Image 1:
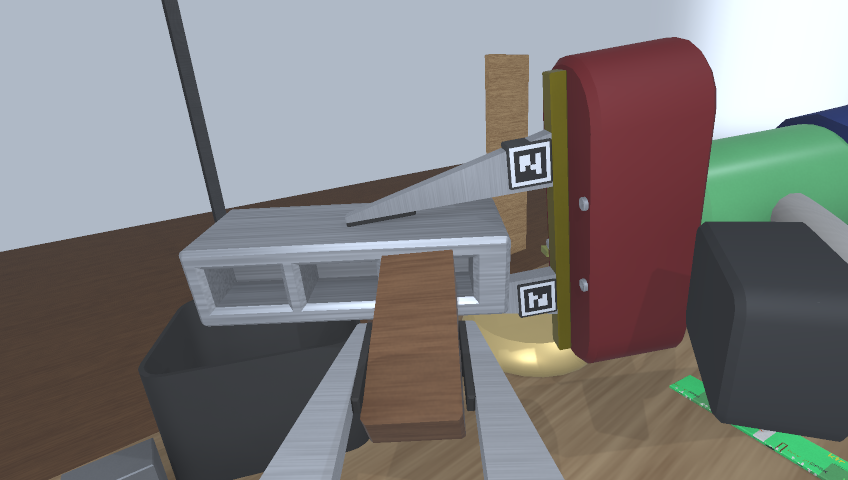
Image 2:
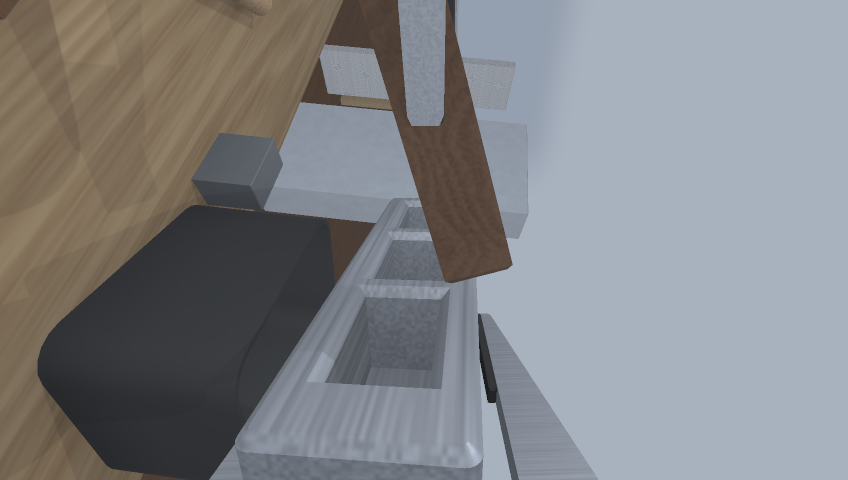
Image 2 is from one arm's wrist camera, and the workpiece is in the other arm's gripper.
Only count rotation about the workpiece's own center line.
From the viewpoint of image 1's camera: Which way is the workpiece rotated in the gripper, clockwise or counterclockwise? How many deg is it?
counterclockwise, 5°
